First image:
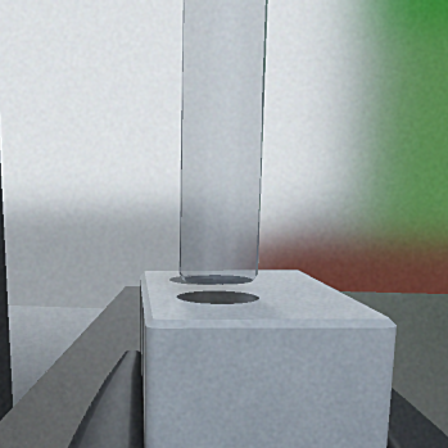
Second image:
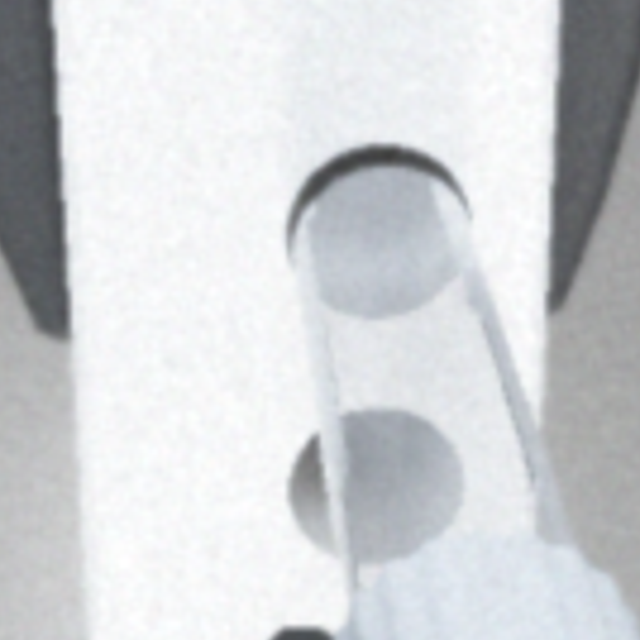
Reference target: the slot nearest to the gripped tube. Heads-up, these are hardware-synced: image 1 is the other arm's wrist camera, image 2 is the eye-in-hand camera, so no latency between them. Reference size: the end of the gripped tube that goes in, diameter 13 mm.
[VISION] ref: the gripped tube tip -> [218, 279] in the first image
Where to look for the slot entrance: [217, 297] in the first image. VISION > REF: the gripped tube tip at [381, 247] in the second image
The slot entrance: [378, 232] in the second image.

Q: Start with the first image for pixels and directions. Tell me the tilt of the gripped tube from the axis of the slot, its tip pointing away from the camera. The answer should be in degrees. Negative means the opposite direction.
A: 0
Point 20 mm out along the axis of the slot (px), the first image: [220, 175]
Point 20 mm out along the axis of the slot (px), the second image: [403, 340]
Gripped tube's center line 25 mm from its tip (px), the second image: [415, 389]
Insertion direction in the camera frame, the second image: [0.05, -0.50, 0.86]
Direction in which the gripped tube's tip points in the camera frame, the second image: [0.05, -0.50, 0.86]
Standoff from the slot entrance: 3.0 mm
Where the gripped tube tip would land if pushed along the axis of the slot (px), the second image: [378, 232]
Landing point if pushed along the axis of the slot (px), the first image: [217, 297]
